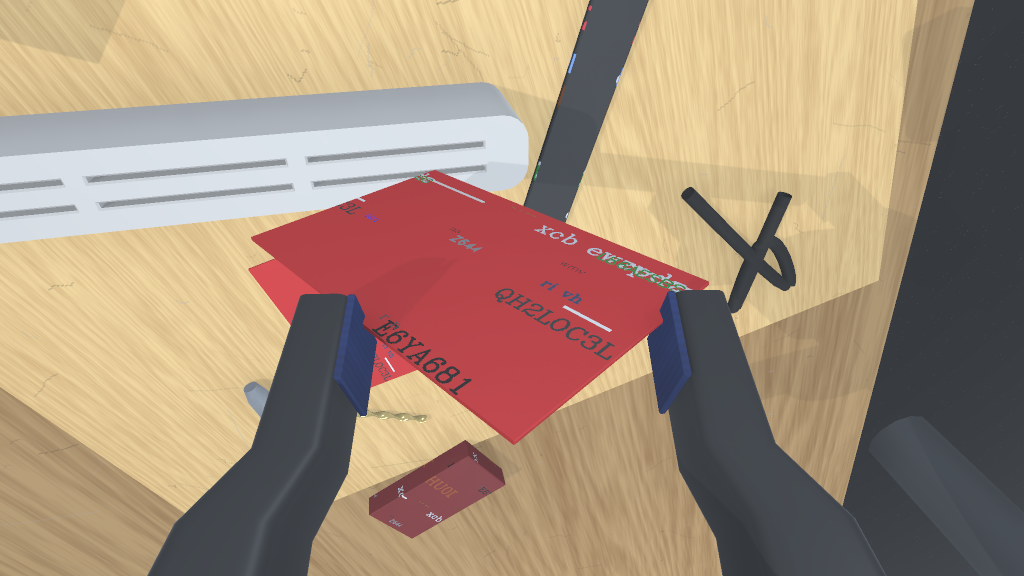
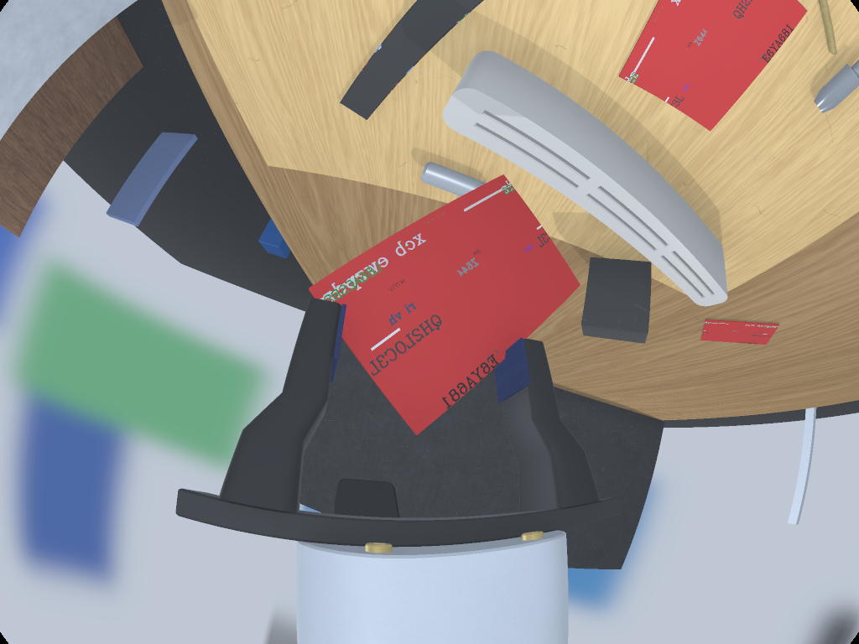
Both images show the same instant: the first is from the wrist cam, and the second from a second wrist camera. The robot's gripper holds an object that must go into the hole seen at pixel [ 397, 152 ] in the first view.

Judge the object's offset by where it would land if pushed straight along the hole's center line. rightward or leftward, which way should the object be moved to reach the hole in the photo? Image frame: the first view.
rightward
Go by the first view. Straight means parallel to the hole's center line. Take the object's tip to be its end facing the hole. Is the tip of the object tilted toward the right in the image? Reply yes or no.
no
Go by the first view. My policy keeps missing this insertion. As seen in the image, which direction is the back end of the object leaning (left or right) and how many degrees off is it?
Right, 32 degrees
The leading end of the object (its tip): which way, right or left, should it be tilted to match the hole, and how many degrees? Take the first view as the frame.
Right, 32°
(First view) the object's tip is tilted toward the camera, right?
no
